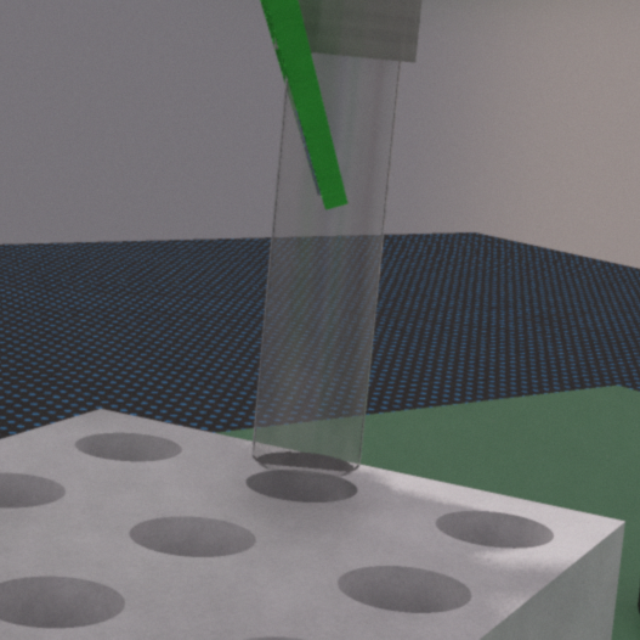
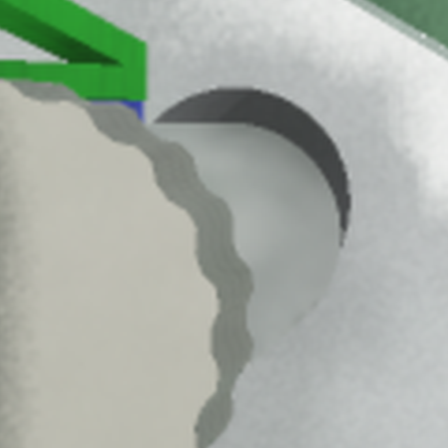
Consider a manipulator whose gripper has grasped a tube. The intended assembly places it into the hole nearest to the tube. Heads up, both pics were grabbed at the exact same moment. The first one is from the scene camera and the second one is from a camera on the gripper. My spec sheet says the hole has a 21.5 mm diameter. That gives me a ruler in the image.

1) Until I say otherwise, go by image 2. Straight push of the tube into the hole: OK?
No. Move the tube 2.8 mm toward the top of the picture. Then slide it straight in.
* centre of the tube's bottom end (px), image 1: [305, 464]
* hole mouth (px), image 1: [301, 485]
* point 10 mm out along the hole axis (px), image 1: [305, 435]
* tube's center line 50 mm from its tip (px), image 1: [330, 201]
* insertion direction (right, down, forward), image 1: [-0.08, 0.98, 0.18]
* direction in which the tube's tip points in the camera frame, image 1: [-0.10, 0.98, 0.16]
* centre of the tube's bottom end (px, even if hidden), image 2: [228, 235]
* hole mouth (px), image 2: [235, 201]
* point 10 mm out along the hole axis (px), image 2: [217, 208]
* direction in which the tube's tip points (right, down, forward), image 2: [-0.04, -0.01, 1.00]
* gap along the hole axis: 5.0 mm
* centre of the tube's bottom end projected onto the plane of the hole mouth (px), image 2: [237, 230]
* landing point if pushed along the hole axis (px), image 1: [303, 489]
